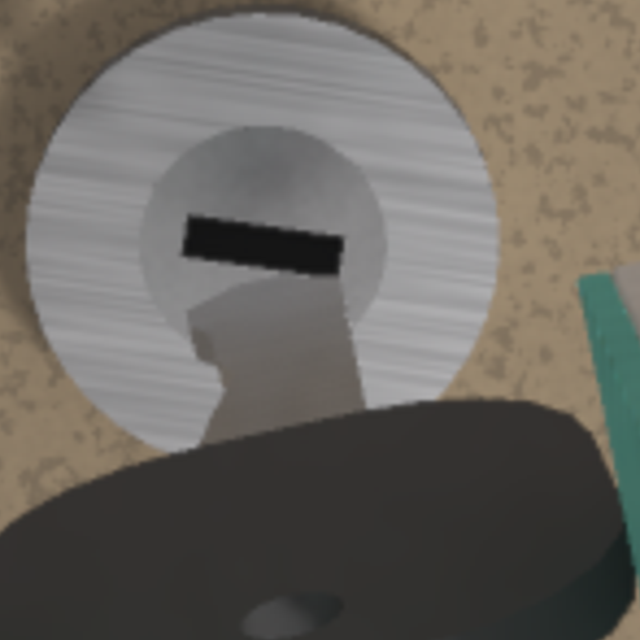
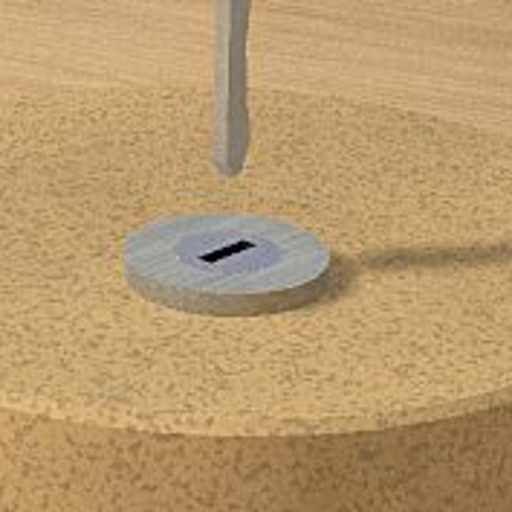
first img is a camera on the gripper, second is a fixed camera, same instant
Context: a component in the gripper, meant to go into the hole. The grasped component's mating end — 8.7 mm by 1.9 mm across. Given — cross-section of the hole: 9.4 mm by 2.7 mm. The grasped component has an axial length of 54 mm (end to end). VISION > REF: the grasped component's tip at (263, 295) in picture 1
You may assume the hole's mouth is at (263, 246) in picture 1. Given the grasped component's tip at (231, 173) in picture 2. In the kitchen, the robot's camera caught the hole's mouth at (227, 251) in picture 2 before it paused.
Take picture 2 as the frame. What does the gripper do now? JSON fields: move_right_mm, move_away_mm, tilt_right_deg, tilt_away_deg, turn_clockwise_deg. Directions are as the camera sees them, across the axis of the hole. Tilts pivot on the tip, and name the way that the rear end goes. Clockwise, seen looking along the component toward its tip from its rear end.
{"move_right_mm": -0.1, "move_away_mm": 0.1, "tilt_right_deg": 1, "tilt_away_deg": 1, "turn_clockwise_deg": 21}
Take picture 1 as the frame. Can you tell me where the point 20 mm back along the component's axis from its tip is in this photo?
(275, 411)
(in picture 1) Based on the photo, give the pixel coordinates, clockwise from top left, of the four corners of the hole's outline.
(187, 213), (345, 236), (338, 279), (180, 256)
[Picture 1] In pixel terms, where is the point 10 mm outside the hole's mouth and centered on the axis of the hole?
(263, 293)
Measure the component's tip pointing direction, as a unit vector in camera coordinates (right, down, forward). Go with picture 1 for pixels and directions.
[-0.06, -0.18, 0.98]
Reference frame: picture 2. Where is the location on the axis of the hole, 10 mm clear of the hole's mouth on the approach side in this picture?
(230, 180)
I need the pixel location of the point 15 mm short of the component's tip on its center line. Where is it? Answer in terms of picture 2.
(234, 60)
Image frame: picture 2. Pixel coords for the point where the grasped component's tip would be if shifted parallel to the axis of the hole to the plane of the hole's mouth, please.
(227, 252)
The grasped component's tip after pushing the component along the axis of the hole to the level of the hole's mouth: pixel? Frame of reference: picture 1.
(263, 245)
